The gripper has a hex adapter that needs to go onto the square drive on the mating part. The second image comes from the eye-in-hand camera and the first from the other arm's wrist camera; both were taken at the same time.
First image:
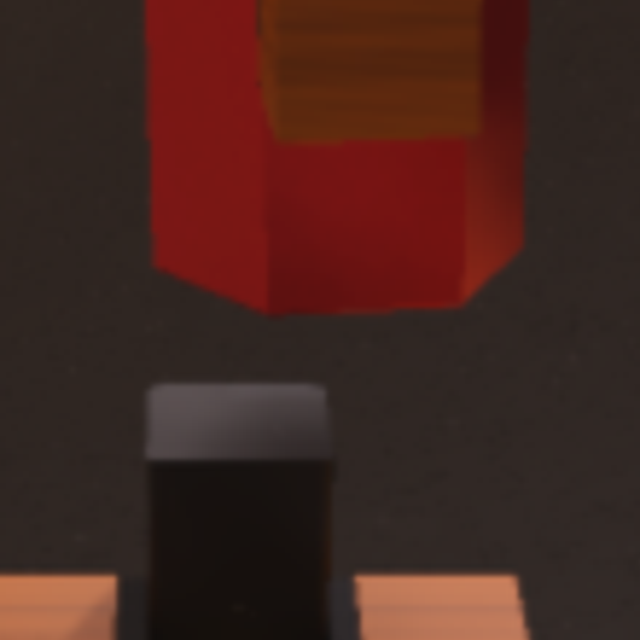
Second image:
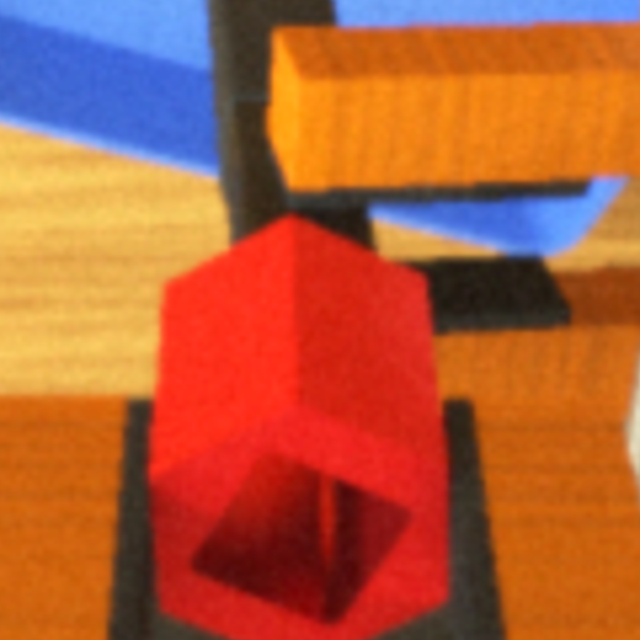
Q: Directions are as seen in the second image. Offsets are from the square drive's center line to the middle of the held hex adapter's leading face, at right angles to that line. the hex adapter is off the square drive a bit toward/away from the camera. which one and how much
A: toward, 7.3 mm

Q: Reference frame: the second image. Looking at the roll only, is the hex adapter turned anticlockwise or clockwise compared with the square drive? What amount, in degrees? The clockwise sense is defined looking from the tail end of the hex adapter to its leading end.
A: 25 degrees clockwise

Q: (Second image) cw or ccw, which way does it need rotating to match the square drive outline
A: ccw

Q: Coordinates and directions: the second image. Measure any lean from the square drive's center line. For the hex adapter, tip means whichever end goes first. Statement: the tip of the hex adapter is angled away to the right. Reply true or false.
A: true

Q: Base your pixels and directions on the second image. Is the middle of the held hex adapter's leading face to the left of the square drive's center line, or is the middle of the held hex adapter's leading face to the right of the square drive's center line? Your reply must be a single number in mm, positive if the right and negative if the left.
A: -1.5

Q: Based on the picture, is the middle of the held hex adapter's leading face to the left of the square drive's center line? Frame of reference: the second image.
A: yes
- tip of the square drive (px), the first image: [238, 421]
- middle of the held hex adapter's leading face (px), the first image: [339, 260]
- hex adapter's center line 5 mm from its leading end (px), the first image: [339, 190]
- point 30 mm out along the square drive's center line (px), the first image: [243, 0]
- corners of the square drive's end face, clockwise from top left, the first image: [148, 385], [324, 385], [334, 461], [146, 461]
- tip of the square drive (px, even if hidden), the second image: [312, 340]
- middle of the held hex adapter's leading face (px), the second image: [296, 341]
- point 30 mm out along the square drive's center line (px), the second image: [339, 540]
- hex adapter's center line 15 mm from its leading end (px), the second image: [298, 445]
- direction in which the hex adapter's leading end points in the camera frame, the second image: [-0.02, -0.51, 0.86]
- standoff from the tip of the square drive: 11.0 mm
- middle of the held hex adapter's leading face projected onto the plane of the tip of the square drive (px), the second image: [288, 275]
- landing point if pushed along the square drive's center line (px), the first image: [334, 406]

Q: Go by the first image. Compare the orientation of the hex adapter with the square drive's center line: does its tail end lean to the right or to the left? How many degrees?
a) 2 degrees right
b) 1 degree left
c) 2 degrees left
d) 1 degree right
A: c

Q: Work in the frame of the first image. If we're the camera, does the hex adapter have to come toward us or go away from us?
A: toward us
